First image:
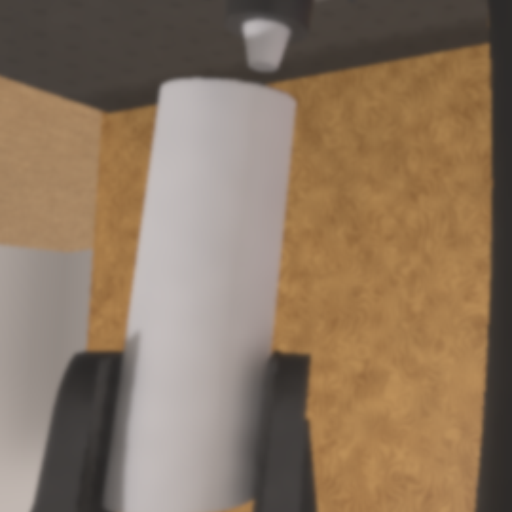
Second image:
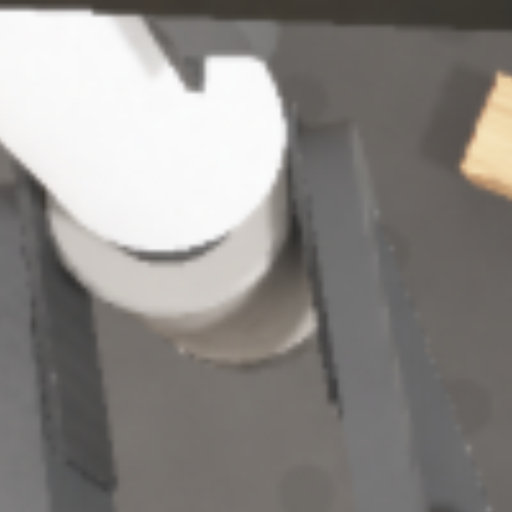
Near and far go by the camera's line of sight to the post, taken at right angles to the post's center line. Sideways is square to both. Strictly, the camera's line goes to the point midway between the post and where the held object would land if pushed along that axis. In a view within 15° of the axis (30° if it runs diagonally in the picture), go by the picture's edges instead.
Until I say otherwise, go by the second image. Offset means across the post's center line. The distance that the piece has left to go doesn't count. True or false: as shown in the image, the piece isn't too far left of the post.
True

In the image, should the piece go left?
Yes

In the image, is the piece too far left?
No

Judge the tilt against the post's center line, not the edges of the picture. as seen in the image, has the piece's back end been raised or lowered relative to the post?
it's been raised.

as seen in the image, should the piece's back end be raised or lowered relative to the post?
it should be lowered.

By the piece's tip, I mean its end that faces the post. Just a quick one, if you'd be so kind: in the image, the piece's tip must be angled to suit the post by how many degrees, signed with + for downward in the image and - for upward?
-3.5°
